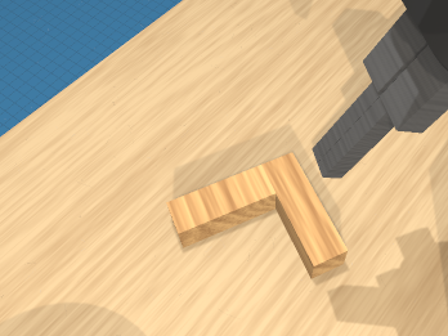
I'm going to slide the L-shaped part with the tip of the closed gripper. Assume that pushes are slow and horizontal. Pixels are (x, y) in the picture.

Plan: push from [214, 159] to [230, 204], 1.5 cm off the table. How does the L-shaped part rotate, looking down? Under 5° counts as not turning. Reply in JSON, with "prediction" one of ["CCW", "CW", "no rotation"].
{"prediction": "CCW"}
